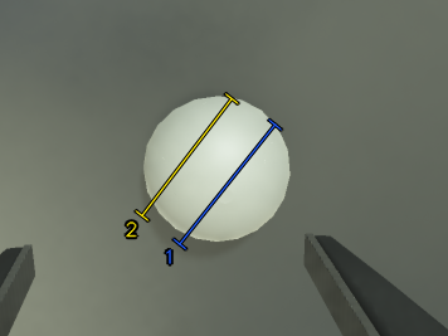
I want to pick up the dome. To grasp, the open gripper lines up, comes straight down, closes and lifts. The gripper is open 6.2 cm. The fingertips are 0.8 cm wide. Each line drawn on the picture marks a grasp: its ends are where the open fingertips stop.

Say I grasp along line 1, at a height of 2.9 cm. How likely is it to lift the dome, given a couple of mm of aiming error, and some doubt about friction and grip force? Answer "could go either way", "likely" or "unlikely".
unlikely
